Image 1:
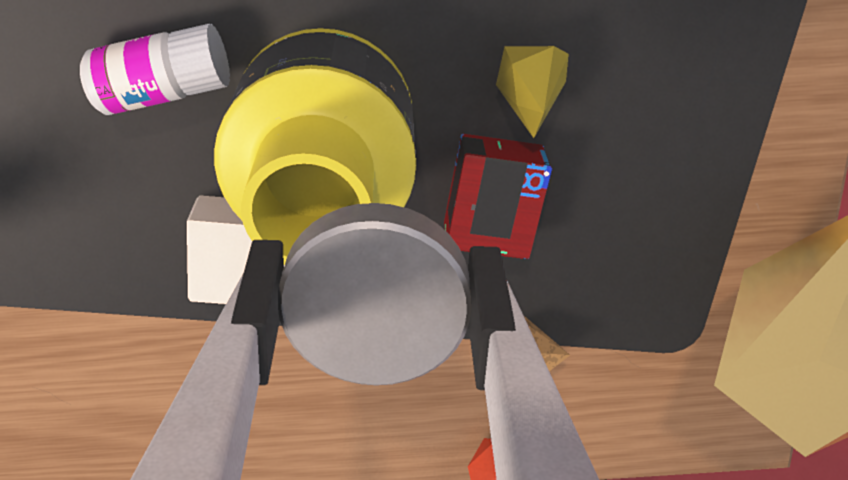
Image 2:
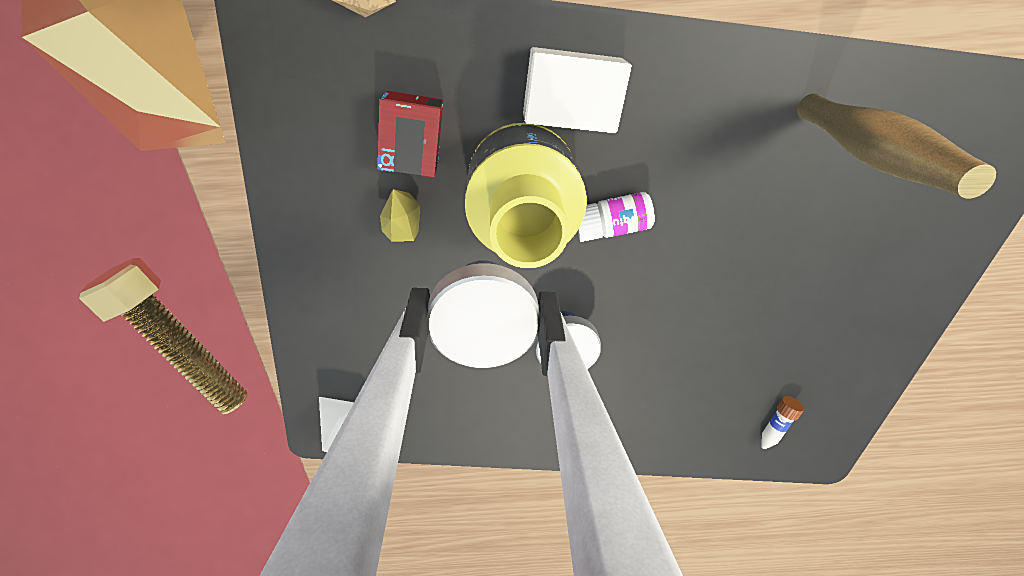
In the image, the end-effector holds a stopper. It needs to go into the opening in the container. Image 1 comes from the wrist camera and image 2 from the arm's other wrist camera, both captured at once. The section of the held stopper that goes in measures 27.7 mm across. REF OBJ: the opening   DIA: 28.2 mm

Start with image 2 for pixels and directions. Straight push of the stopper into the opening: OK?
No. Shift the stopper 19.6 mm to the right and 6.2 mm toward the viewer. Then push it straight in.

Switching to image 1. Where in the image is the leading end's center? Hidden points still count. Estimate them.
[380, 246]

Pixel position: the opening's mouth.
[306, 213]

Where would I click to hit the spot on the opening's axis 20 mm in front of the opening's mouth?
[299, 252]

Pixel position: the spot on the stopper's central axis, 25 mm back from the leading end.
[374, 306]

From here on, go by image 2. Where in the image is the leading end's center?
[482, 284]

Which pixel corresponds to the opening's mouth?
[529, 233]

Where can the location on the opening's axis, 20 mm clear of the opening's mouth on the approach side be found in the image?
[532, 256]

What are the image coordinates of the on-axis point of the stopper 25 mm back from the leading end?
[483, 323]

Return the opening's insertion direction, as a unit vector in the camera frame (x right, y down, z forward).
[-0.03, -0.53, 0.85]

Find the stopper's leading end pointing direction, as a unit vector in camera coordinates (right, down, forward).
[-0.06, -0.54, 0.84]

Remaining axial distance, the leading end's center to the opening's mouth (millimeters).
29.7 mm

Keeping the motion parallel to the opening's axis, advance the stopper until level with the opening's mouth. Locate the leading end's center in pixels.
[484, 248]

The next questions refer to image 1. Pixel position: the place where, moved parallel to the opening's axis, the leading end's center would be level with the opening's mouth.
[381, 188]

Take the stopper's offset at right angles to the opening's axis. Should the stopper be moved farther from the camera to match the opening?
Yes

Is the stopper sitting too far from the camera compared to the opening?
No

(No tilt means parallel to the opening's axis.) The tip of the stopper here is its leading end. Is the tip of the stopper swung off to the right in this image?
Yes.

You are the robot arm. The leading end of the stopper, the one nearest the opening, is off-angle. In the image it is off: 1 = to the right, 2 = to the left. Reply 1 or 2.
1
